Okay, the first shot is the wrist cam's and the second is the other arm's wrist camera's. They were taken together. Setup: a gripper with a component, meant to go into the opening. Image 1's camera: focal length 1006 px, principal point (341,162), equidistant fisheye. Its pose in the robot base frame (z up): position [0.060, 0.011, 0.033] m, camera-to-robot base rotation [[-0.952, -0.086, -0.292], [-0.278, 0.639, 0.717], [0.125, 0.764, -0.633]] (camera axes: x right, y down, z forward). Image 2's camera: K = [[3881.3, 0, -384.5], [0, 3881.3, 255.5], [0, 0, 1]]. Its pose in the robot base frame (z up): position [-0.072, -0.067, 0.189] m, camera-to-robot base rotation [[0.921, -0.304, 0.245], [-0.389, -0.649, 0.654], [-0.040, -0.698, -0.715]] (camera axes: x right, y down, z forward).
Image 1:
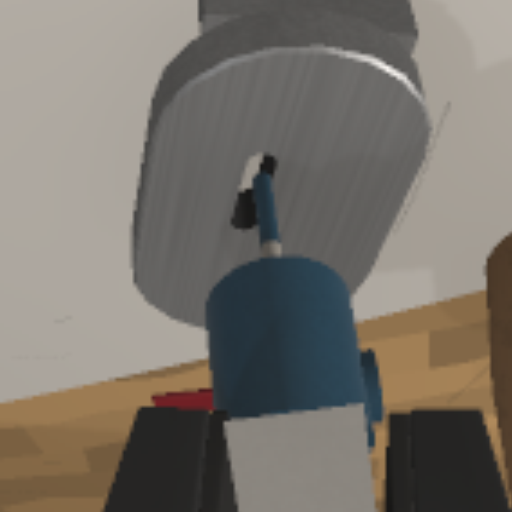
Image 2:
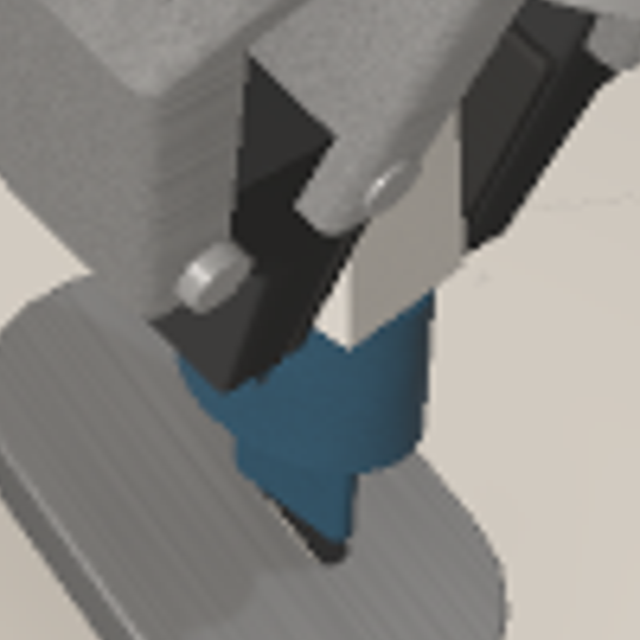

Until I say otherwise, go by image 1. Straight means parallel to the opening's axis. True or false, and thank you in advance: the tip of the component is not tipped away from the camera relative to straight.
True
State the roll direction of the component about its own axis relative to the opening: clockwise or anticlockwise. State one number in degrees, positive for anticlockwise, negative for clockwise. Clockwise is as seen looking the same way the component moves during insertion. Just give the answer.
14.6
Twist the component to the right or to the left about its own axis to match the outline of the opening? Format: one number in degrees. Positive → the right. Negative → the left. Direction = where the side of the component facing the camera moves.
14.6
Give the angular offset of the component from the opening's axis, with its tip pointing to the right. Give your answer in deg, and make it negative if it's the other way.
-1.4
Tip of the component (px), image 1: (264,204)
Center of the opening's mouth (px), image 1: (253,193)
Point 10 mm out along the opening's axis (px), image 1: (260,275)
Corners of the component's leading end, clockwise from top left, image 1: (252,174), (270,172), (275,231), (259,233)
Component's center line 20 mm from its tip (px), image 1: (288,385)
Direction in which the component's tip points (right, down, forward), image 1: [-0.15, -0.79, 0.59]
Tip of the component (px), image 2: (293,499)
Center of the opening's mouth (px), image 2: (294,505)
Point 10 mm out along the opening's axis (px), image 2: (306,414)
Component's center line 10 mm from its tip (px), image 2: (297,405)
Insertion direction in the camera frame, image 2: [0.04, 0.70, 0.72]
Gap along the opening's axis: 2.0 mm
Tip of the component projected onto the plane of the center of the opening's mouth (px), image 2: (291,517)
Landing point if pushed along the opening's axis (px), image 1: (262,188)
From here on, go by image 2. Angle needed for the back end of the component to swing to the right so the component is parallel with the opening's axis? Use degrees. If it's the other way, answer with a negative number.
3.2
